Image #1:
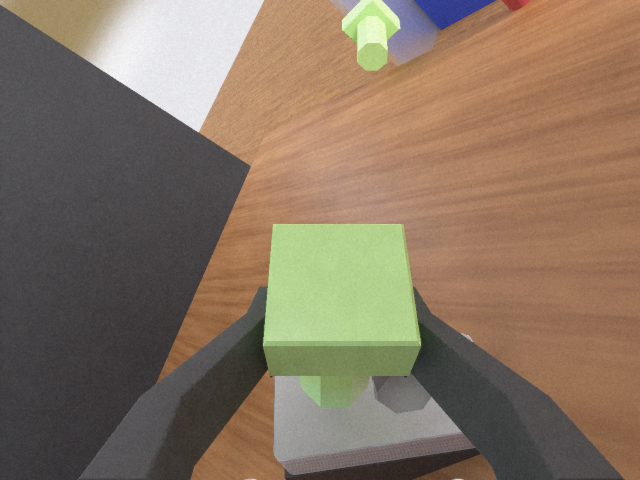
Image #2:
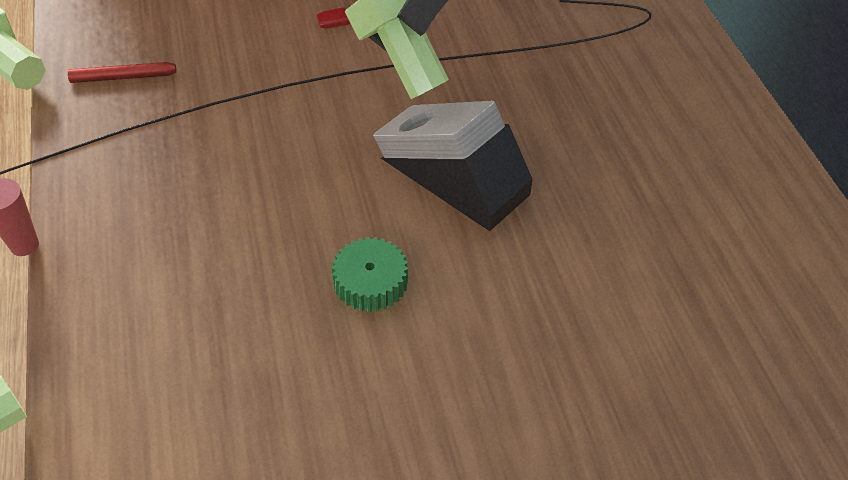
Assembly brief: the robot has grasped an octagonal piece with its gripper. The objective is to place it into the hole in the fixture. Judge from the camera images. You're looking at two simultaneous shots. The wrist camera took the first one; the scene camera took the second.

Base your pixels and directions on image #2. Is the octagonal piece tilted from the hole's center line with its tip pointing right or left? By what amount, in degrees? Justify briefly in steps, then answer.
Tip at (429, 89)
50 mm back along its center line: (395, 21)
If it were straight, that would be at (398, 21)
The difference has a component of 1.9 px left
At about 1.53 px/mm, that's 1.9 / 1.53 = 1.2 mm
Its tail end leans asin(1.2 / 50) = 1° that way, so its tip points right
Answer: 1° right

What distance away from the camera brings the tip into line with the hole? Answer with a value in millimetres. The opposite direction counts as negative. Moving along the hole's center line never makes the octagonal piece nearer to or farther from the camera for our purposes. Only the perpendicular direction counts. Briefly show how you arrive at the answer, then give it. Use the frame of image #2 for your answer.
Image #2: tip at (429, 89), hole at (416, 121)
Image #1: tip at (333, 373), hole at (403, 381)
Let g be the gap along the axis, d the offset away from image #2's camera, and s the offset to the right in image #2
s ≈ 17.4 mm
In image #2 it looks 15.2 mm out along the axis: 0.95 g + 0.3 d = 15.2
In image #1 it looks -26.6 mm across the axis (right is positive): 0.8 d - 0.59 s = -26.6
Solving: g = 22.4 mm, d = -20.4 mm
Answer: 20.4

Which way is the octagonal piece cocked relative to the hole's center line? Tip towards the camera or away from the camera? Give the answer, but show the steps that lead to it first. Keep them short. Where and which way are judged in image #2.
If it were straight, the octagonal piece would be seen about 74° from end-on
It's seen about 89° from end-on
Its tail end leans 89 - 74 = 15° away from the camera, so its tip points towards the camera
Answer: Towards
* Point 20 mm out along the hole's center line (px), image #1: (398, 359)
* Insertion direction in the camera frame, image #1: [0.24, 0.68, 0.70]
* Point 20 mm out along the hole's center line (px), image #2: (404, 96)
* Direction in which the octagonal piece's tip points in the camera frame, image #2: [0.45, 0.88, 0.15]
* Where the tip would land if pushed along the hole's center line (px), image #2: (443, 118)
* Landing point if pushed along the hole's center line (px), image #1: (344, 397)

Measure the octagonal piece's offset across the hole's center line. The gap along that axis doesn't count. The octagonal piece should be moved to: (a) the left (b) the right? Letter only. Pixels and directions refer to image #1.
b

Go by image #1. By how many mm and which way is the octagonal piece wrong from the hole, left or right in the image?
26.6 mm left
